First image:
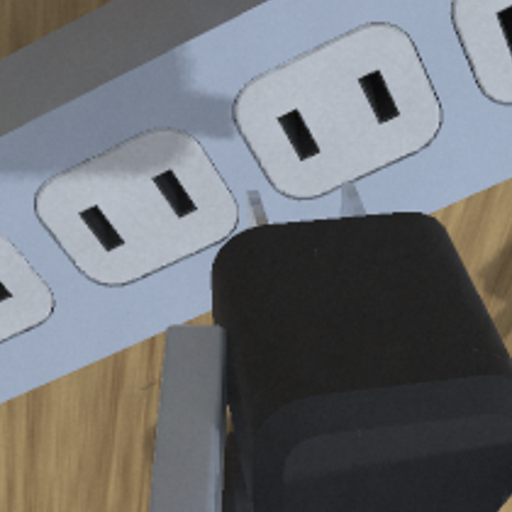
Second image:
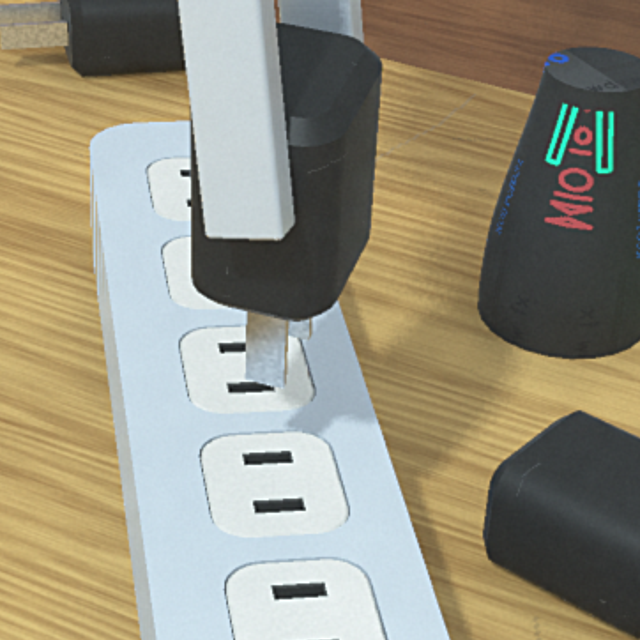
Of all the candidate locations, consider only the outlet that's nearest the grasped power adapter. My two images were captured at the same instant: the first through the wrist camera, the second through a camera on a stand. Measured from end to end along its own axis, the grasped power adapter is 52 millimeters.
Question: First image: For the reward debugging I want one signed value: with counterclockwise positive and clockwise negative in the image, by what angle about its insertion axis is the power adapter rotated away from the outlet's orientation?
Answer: -27°

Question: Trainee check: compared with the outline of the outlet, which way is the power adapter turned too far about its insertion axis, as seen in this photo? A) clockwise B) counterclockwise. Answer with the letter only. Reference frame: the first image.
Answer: A

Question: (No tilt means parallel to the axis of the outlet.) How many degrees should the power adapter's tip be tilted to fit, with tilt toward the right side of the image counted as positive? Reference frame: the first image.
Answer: 6°

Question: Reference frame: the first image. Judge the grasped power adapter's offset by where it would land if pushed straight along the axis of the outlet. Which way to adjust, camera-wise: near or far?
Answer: Near.

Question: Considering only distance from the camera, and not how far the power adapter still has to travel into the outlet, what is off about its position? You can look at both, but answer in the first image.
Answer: It is too far from the camera

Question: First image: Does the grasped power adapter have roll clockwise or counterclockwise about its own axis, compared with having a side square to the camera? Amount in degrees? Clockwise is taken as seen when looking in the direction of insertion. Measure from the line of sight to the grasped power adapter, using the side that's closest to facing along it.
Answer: 18° clockwise
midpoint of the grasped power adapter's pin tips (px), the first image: [299, 205]
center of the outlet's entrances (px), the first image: [338, 116]
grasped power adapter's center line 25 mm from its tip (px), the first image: [340, 320]
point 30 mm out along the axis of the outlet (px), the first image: [366, 239]
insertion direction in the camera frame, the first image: [-0.10, -0.71, 0.70]
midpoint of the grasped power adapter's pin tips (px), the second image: [278, 358]
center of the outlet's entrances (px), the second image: [273, 481]
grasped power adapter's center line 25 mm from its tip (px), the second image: [283, 229]
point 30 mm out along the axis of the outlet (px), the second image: [280, 323]
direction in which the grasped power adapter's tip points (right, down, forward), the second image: [-0.02, 0.75, 0.66]
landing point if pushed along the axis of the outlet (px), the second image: [274, 453]
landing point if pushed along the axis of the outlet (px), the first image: [287, 131]
